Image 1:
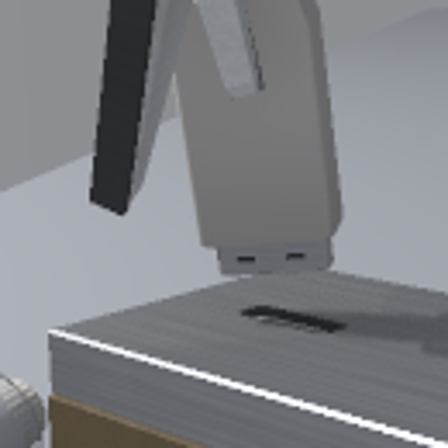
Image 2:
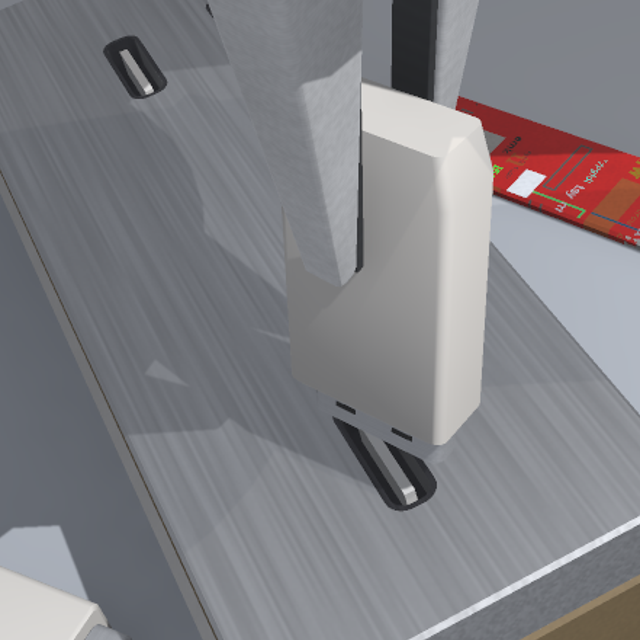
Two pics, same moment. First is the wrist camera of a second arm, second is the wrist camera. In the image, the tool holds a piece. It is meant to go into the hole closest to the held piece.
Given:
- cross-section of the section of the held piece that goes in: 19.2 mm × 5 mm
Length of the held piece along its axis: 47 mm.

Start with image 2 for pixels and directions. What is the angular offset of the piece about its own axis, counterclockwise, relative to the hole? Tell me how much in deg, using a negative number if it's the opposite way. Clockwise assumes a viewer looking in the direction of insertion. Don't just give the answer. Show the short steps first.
Across its bottom, its midline runs from [323, 396] to [449, 456]
Matched to the hole, that would run from [353, 378] to [418, 476]
So it's rolled about 31° counterclockwise
Answer: +31
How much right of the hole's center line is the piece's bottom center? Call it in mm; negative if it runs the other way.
+1.1
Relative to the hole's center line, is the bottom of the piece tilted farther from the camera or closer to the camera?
Closer
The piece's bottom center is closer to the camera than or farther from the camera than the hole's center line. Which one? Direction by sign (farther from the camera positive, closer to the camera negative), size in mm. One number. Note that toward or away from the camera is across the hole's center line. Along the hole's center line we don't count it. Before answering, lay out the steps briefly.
Image 2: bottom at [384, 425], hole at [383, 449]
Image 1: bottom at [276, 267], hole at [291, 319]
Let g be the gap along the axis, d the offset away from image 2's camera, and s the offset to the right in image 2
s ≈ 1.1 mm
In image 2 it looks 2.8 mm out along the axis: 0.63 g + 0.77 d = 2.8
In image 1 it looks 8.7 mm out along the axis: 0.96 g - 0.23 d - 0.15 s = 8.7
Solving: g = 8.4 mm, d = -3.3 mm
Answer: -3.3
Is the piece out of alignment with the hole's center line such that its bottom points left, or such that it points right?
Left
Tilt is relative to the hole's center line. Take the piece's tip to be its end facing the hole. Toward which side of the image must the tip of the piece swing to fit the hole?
Right
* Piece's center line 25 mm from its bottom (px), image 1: [256, 124]
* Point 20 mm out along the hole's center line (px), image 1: [293, 201]
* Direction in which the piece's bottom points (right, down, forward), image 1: [0.23, 0.85, 0.47]
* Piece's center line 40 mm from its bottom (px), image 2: [384, 163]
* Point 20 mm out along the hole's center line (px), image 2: [354, 349]
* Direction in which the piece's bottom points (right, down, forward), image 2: [0.01, 0.76, 0.65]
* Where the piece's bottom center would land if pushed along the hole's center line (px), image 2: [396, 465]
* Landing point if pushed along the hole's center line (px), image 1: [276, 316]
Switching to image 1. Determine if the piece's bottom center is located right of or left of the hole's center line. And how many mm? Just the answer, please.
Left, 2.7 mm
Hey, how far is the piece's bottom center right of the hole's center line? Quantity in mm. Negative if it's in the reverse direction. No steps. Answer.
-2.7
